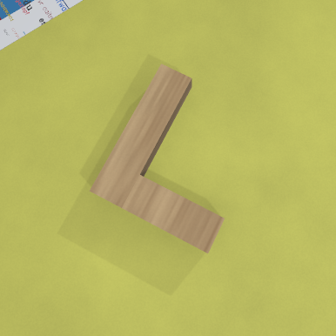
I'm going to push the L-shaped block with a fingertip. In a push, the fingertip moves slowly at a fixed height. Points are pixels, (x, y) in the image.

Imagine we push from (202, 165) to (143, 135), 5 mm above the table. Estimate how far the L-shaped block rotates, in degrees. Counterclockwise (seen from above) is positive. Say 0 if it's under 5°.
14
